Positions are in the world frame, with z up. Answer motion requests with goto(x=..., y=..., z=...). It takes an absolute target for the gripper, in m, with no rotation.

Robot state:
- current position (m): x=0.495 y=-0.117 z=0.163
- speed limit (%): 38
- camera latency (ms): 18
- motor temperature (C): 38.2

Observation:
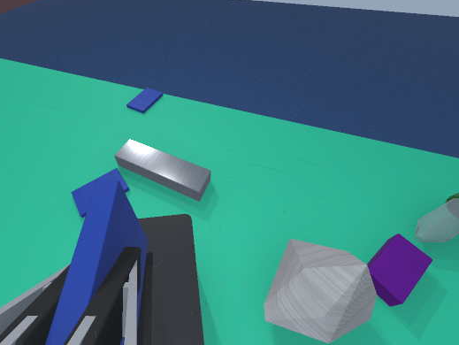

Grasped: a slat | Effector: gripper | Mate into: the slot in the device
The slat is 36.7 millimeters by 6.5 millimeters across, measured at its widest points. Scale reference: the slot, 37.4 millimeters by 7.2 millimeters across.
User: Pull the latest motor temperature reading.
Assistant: 38.2 C

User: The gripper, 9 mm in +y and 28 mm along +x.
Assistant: goto(x=0.523, y=-0.108, z=0.163)
